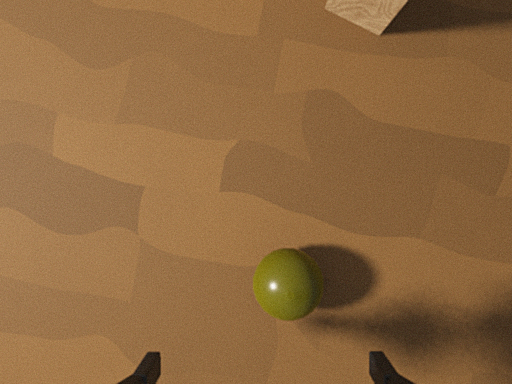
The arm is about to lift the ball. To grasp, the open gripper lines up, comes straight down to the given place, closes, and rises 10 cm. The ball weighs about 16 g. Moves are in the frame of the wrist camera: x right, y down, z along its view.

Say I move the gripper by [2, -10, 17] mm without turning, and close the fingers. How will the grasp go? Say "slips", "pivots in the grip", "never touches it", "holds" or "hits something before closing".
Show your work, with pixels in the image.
Open fingertips: [175, 322] and [359, 321]
Their height above the table: 42 mm
Way in: clear.
Between the pads: nothing. They close 6 mm short of it.
Answer: never touches it

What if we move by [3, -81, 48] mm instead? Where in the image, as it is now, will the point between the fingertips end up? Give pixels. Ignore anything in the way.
[266, 173]

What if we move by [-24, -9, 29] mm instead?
[214, 316]

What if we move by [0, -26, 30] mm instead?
[262, 280]

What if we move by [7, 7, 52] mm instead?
[274, 328]

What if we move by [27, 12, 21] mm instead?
[320, 366]
